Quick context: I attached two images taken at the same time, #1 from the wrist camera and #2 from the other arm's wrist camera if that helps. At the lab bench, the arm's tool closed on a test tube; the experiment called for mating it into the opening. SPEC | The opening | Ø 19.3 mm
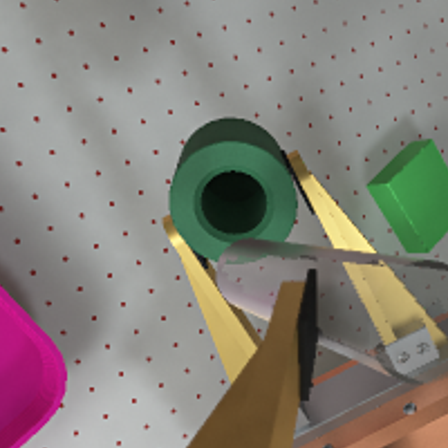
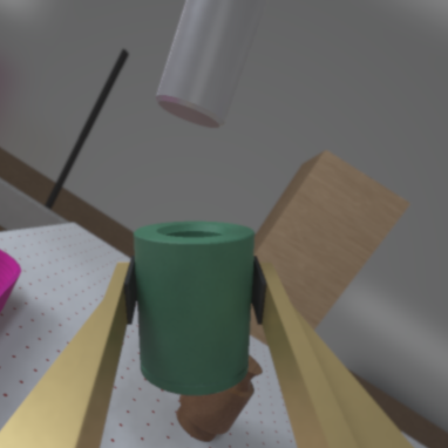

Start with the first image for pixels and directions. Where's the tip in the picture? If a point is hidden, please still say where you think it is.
x=250, y=273

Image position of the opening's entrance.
x=234, y=204

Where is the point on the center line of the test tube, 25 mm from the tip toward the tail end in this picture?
x=280, y=282

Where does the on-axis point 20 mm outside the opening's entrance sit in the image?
x=234, y=223

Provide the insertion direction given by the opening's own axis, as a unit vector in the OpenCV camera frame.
[-0.19, -0.38, 0.91]

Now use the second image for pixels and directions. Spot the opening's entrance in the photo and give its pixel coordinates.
x=194, y=230

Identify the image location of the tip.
x=189, y=115

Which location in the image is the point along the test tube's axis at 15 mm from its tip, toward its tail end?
x=209, y=54

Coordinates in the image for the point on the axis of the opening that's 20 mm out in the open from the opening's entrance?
x=194, y=162

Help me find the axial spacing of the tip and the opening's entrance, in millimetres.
31.7

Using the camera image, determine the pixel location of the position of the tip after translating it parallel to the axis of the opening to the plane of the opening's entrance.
x=189, y=236

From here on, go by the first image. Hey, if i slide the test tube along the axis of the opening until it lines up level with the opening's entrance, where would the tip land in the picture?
x=247, y=238

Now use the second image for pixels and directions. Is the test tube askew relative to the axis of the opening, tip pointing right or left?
left

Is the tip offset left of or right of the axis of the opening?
left

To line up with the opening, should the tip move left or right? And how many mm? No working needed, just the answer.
1.4 mm right

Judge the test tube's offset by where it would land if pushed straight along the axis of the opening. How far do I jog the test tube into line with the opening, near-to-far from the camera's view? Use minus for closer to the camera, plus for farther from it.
+10.7 mm

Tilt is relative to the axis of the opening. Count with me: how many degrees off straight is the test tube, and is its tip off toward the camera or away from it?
6 degrees, toward the camera.

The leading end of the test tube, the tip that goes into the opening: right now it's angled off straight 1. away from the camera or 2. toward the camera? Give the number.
2
